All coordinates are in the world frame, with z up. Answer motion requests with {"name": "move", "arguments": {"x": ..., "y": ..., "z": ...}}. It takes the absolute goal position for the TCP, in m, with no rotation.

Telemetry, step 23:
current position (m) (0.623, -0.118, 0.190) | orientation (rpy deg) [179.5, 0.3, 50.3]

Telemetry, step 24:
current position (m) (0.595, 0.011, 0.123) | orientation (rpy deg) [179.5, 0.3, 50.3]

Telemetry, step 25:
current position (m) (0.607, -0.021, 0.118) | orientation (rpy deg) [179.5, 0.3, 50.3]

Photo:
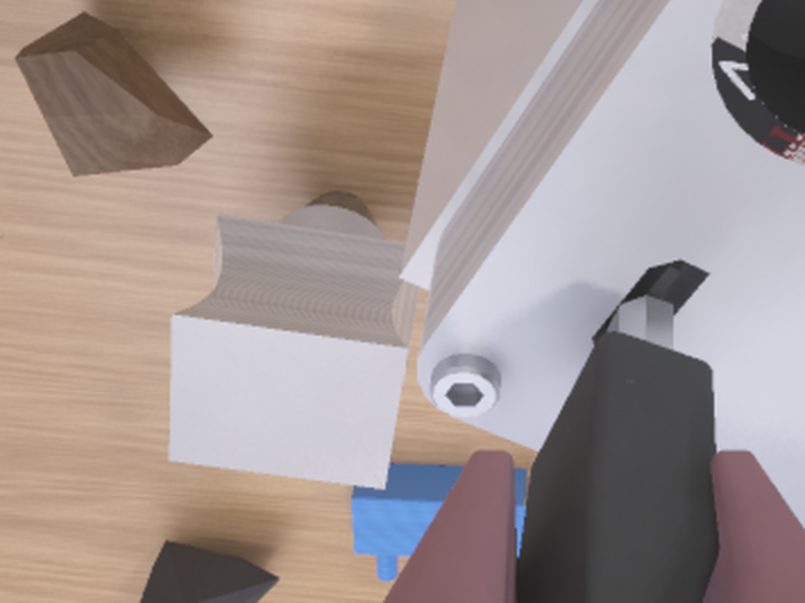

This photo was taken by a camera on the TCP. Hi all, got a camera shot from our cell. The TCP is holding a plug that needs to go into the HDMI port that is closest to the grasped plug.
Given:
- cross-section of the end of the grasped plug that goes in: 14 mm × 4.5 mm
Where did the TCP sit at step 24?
(0.595, 0.011, 0.123)
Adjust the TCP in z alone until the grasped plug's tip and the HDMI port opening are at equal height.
{"name": "move", "arguments": {"x": 0.607, "y": -0.021, "z": 0.118}}
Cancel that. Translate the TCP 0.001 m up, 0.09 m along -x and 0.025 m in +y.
{"name": "move", "arguments": {"x": 0.517, "y": 0.004, "z": 0.119}}
